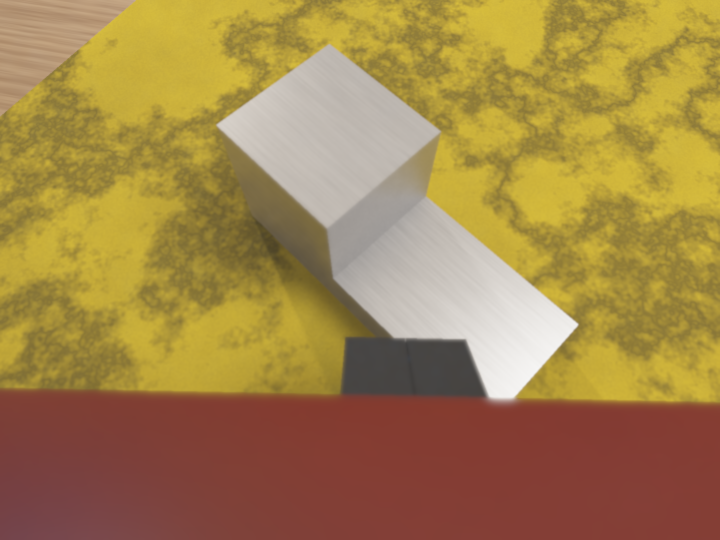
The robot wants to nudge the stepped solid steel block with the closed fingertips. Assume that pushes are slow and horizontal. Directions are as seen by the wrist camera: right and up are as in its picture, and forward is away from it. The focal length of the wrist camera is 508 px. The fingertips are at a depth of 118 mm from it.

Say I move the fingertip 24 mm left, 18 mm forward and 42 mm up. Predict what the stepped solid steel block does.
It slides, and turns clockwise by about 25° (seen from above).
